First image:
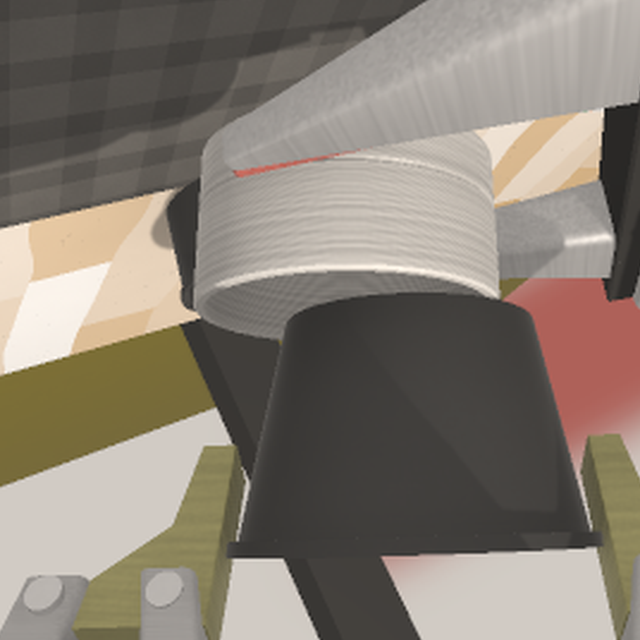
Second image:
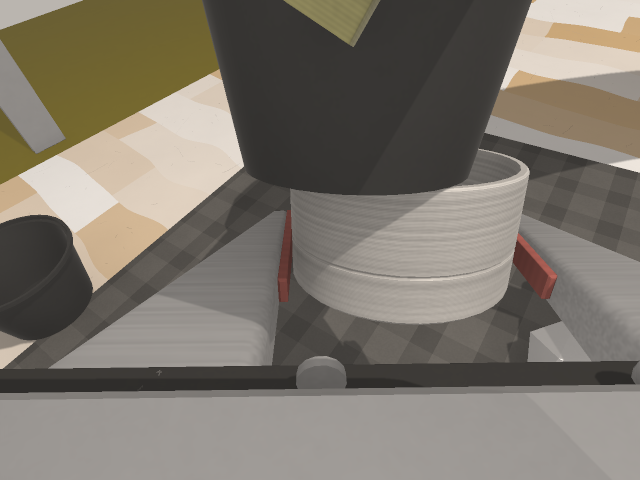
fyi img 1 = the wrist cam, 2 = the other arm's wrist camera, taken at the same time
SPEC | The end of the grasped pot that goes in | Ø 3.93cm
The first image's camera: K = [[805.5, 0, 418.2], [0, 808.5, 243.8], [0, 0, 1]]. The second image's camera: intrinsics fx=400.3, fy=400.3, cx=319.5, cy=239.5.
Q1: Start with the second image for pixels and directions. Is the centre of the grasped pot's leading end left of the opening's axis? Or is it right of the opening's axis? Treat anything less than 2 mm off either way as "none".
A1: left
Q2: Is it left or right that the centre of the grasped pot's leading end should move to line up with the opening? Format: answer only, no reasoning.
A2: right
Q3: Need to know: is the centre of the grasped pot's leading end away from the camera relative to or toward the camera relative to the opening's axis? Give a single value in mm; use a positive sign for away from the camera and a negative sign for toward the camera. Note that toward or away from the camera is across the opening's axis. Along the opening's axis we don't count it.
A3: -9
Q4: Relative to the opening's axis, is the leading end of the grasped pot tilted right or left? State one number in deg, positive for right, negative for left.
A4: -1
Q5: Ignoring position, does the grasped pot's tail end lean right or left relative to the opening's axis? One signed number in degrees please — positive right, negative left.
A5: 1
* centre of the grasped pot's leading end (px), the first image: (409, 327)
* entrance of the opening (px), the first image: (349, 312)
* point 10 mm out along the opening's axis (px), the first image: (349, 379)
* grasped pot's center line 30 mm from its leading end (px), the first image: (414, 526)
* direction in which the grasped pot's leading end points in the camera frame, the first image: [-0.03, -0.94, 0.34]
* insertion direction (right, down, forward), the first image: [-0.03, -0.95, 0.32]
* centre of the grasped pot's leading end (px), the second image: (354, 164)
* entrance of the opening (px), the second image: (403, 159)
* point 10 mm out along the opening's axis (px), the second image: (407, 106)
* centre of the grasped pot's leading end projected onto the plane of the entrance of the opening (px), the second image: (354, 167)
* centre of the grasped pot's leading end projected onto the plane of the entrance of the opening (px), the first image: (409, 324)
